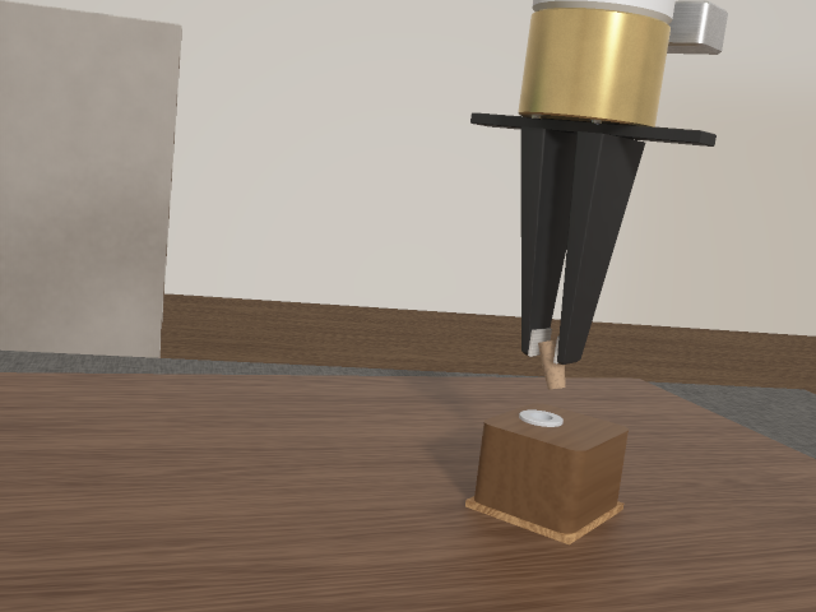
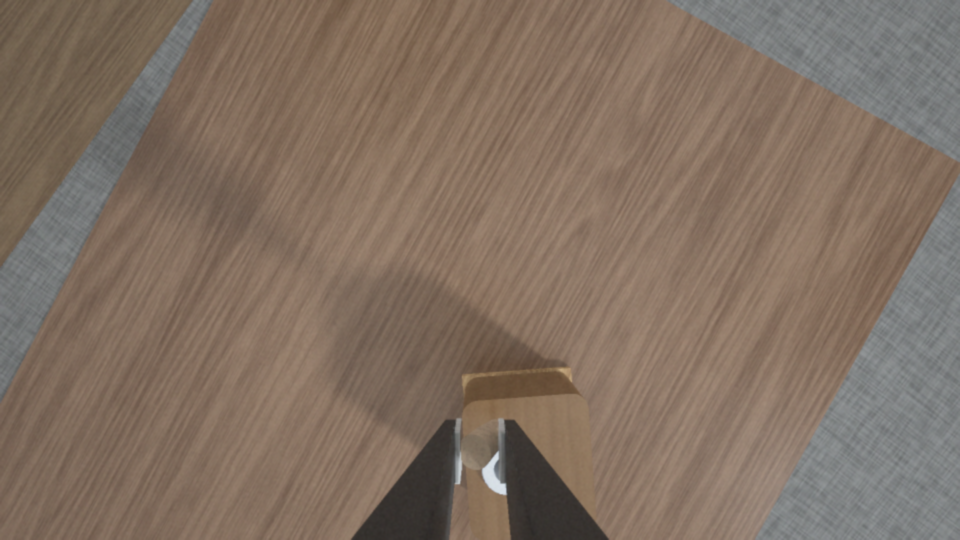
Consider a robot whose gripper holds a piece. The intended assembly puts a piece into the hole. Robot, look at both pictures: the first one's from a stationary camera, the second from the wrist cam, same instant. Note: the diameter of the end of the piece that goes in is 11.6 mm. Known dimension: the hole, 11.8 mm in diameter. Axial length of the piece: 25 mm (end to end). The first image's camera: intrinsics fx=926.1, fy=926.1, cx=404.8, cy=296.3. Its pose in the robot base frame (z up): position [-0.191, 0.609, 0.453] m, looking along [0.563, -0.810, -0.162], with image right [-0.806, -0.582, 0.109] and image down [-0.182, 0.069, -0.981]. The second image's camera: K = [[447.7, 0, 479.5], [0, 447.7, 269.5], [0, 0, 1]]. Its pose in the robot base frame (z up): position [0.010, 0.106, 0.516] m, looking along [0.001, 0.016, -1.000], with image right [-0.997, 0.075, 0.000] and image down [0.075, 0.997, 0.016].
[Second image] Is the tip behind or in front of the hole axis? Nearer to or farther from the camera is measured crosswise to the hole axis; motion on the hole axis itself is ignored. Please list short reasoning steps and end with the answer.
The second image: tip at (496, 430), hole at (507, 469)
The first image: tip at (556, 388), hole at (541, 416)
Let g be the gap along the axis, d the offset away from the second image's camera, and s the offset to the right in the second image
s ≈ -2.5 mm
In the second image it looks -14.8 mm out along the axis: 0.43 g + 0.9 d + 0.01 s = -14.8
In the first image it looks 15.5 mm out along the axis: 0.96 g - 0.25 d - 0.1 s = 15.5
Solving: g = 10.3 mm, d = -21.3 mm
=> In front
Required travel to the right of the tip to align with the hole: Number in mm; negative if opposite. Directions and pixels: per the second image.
2.5
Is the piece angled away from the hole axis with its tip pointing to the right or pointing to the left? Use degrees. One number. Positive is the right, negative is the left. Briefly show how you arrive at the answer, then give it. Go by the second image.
Tip at (496, 430)
20 mm back along its center line: (479, 447)
If it were straight, that would be at (498, 451)
The difference has a component of 19.0 px to the left
At about 2.78 px/mm, that's 19.0 / 2.78 = 6.8 mm
Its tail end leans asin(6.8 / 20) = 20° that way, so its tip points to the right
=> 20
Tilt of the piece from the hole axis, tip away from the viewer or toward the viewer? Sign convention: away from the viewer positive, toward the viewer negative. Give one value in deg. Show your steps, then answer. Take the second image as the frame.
Tip at (496, 430)
20 mm back along its center line: (479, 447)
If it were straight, that would be at (498, 451)
The difference has a component of 4.8 px toward the viewer
At about 2.76 px/mm, that's 4.8 / 2.76 = 1.7 mm
Its tail end leans asin(1.7 / 20) = 5° that way, so its tip points away from the viewer
=> 5
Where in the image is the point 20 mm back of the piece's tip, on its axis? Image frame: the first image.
(551, 350)
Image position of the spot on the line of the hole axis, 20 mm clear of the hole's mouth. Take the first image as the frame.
(546, 377)
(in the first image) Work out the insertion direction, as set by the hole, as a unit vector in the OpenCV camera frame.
[-0.11, 0.98, 0.16]
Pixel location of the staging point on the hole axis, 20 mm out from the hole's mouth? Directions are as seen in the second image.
(510, 494)
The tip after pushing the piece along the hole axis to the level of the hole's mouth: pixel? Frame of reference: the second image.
(495, 421)
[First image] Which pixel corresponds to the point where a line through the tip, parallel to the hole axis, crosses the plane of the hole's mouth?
(554, 407)
